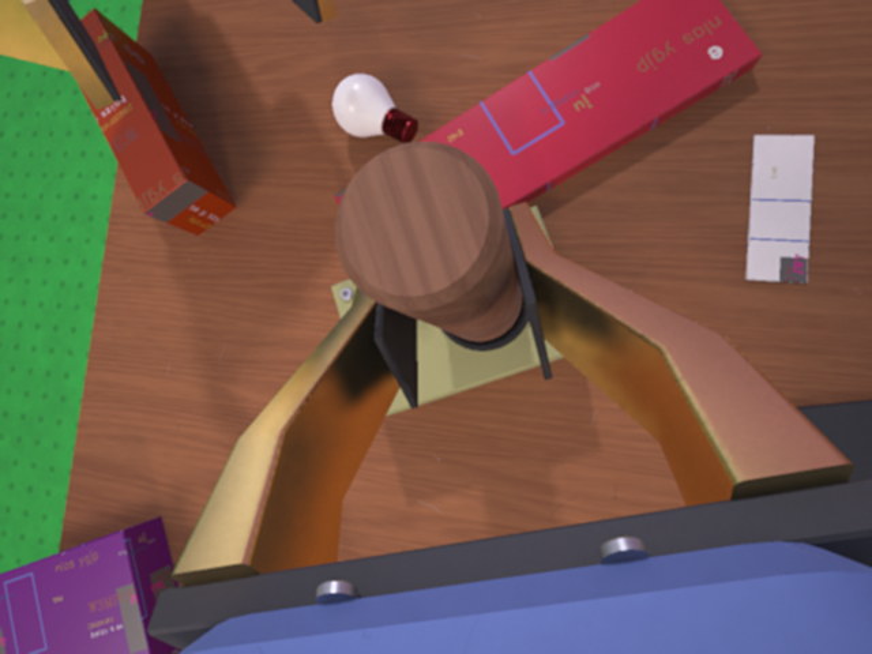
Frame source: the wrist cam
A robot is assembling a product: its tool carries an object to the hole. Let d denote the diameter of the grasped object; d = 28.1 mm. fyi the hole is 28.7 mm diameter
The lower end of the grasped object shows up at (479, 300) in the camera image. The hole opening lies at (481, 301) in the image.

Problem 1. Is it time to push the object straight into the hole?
Yes. It's lined up and straight, so guide it straight in.
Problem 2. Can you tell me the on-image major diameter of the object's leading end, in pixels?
72
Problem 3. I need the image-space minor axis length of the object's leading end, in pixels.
70
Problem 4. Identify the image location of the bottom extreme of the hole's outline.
(482, 342)
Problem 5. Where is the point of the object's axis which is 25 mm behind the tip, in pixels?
(469, 288)
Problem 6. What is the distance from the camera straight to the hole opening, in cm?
17.4 cm
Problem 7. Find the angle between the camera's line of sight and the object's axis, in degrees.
10
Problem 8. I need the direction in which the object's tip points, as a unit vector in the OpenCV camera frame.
[0.23, 0.09, 0.97]
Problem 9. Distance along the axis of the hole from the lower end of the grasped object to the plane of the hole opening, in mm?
Can't tell exactly from nearly end-on: probably 0 to 18 mm. A side view would help.
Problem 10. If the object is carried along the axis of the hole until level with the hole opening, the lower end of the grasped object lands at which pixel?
(481, 302)
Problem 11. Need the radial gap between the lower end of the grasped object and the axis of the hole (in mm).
0.2
